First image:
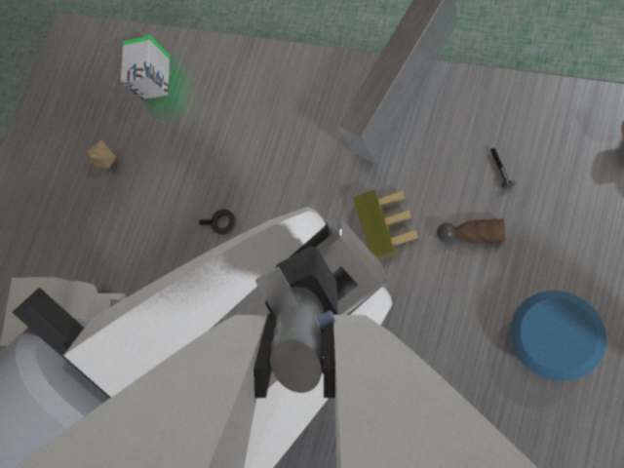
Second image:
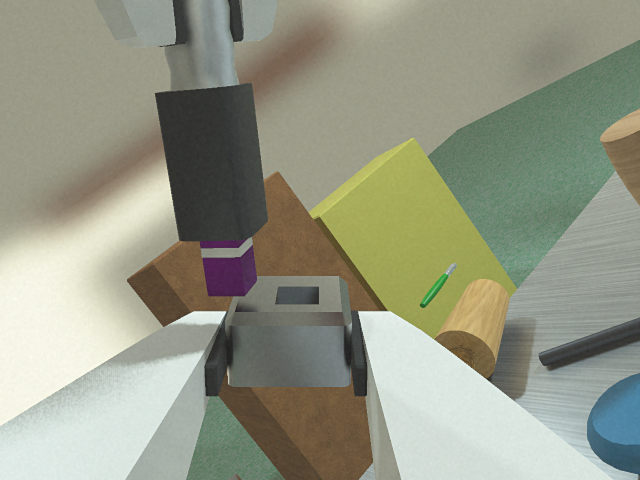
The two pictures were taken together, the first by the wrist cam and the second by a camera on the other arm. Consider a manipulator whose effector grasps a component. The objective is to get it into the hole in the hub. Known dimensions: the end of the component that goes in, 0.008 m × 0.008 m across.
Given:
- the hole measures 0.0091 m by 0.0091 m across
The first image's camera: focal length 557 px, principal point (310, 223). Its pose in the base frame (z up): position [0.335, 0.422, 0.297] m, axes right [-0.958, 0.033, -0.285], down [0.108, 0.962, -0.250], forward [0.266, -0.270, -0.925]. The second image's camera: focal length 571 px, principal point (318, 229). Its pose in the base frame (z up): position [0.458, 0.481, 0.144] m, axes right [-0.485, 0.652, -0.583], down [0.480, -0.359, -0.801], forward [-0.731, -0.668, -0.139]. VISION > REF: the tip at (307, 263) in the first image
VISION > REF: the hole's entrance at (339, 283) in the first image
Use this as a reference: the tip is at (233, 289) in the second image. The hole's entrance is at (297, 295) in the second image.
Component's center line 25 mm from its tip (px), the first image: (304, 289)
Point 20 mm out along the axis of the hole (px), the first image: (343, 310)
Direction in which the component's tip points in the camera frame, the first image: [0.03, -0.22, 0.98]
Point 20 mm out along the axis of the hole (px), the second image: (296, 204)
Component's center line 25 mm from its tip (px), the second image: (216, 170)
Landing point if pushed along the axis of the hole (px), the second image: (234, 300)
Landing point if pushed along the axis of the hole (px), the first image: (307, 260)
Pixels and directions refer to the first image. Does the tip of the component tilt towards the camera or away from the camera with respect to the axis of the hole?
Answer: Away
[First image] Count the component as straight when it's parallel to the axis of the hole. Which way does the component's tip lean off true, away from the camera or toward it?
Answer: Away
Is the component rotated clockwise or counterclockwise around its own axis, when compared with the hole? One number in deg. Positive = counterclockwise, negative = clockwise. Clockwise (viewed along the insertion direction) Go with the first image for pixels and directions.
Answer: -12
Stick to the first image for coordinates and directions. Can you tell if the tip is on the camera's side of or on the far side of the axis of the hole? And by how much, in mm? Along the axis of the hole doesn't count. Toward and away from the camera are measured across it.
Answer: 9 mm to the camera's side
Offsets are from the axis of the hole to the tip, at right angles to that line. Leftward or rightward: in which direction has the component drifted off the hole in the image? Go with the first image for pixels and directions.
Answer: Leftward
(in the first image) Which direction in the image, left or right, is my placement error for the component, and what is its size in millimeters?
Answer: Left, 10 mm
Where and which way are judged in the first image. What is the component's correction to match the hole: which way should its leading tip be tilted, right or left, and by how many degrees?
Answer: Left, 2 degrees
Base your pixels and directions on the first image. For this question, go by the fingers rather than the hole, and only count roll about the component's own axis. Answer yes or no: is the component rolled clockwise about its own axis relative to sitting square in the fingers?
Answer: No
